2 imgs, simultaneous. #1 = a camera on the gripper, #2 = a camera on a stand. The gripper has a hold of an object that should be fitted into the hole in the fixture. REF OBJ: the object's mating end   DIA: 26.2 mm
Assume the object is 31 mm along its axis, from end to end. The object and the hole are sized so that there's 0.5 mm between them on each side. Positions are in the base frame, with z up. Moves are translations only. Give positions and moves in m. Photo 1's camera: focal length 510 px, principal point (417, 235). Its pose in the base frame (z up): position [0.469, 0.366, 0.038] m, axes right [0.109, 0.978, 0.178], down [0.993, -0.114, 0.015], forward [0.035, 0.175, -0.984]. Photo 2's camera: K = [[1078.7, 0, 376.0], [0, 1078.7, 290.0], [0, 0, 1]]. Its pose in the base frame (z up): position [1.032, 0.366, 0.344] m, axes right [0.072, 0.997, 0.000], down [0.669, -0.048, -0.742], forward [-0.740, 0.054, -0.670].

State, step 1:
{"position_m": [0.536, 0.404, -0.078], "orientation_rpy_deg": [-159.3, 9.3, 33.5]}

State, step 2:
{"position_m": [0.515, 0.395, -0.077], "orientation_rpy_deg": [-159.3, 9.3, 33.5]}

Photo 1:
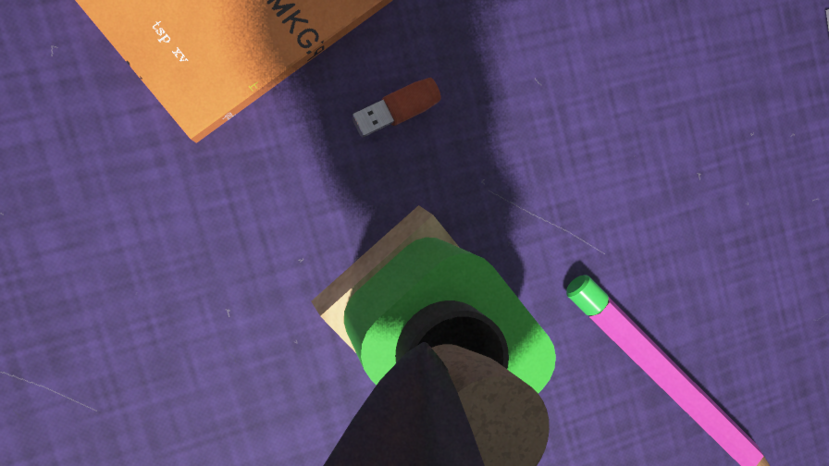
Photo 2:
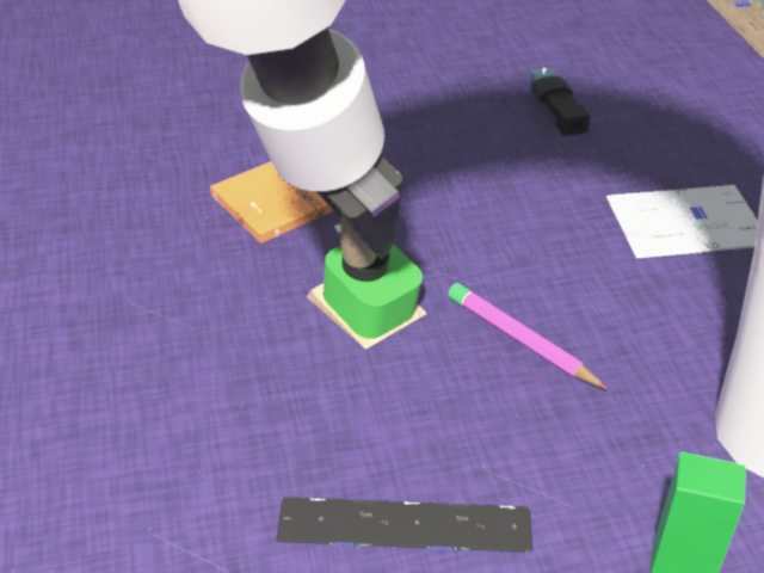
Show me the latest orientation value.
[-159.3, 9.3, 33.5]

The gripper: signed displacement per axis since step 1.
[-0.021, -0.009, 0.001]
